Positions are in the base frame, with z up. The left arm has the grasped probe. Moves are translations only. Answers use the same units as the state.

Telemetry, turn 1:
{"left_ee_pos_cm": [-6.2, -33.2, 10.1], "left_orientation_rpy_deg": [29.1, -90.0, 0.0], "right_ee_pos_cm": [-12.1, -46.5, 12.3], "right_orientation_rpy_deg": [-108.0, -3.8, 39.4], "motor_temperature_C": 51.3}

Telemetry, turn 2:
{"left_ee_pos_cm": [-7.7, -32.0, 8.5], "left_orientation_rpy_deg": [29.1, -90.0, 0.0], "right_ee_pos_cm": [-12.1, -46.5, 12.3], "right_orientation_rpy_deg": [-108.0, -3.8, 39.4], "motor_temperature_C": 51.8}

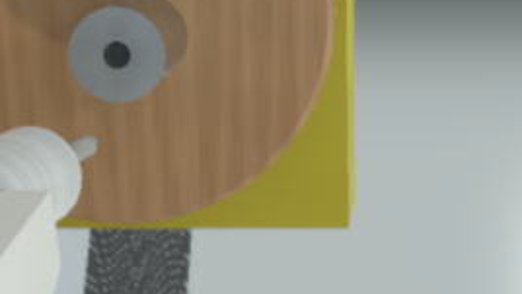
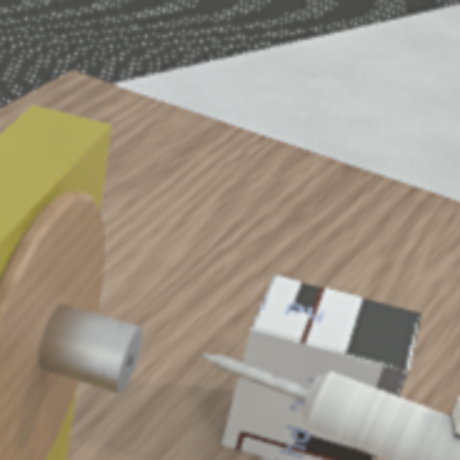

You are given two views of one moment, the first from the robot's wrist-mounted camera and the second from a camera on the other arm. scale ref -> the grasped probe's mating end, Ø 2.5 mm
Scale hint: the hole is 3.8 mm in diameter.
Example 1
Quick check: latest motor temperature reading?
51.8 C

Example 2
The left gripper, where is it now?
[-7.7, -32.0, 8.5]

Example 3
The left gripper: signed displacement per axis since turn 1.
[-1.5, 1.2, -1.6]
